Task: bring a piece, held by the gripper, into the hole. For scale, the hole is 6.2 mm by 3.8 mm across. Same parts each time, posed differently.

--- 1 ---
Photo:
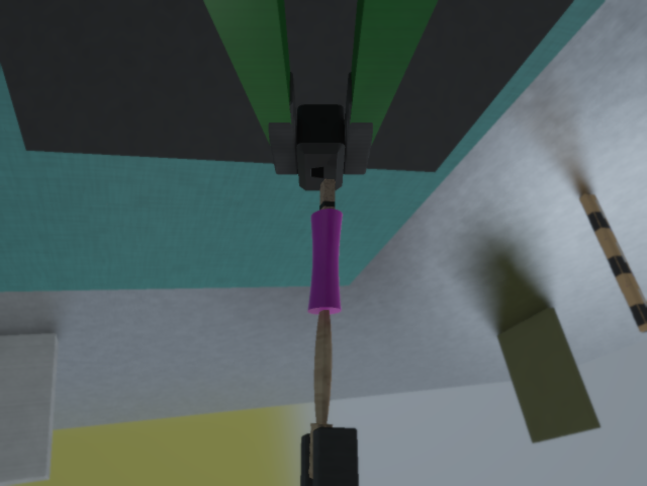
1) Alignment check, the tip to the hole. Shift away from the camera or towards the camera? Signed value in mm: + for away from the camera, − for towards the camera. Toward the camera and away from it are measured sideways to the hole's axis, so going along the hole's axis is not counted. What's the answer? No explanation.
0.1

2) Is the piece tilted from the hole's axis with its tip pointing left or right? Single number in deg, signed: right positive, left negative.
2
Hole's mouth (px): (317, 172)
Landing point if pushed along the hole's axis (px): (327, 172)
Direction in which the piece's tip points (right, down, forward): [0.03, -0.96, 0.29]

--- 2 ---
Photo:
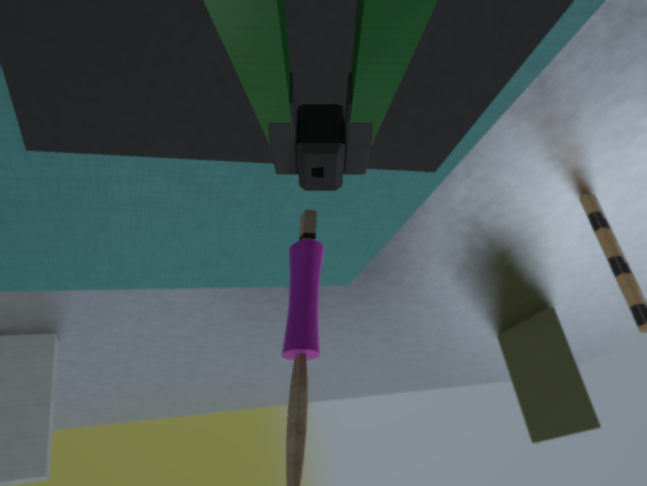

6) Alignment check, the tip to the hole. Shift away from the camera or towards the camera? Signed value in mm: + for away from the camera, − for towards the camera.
8.1

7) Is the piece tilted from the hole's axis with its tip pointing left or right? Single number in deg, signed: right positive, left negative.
2
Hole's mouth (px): (317, 172)
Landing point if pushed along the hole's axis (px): (308, 156)
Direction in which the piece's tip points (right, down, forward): [0.04, -0.90, 0.42]

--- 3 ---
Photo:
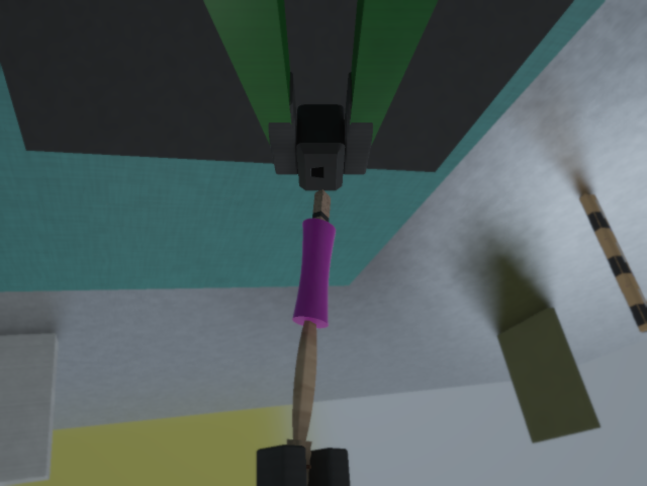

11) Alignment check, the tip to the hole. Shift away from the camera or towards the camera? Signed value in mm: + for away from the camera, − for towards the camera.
0.0

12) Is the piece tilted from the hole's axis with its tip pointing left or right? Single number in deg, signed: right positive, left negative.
5
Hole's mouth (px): (317, 172)
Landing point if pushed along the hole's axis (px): (322, 172)
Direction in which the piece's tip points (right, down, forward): [0.08, -0.92, 0.37]
